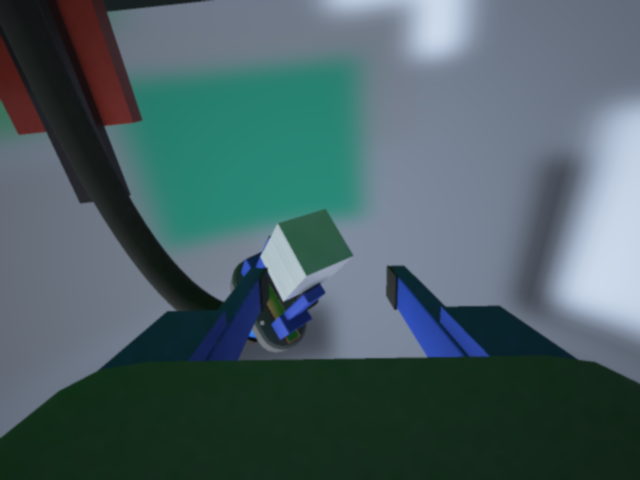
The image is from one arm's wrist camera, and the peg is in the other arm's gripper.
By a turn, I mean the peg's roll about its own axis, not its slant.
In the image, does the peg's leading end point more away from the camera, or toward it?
Toward
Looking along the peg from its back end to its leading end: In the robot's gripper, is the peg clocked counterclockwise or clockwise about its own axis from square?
Counterclockwise
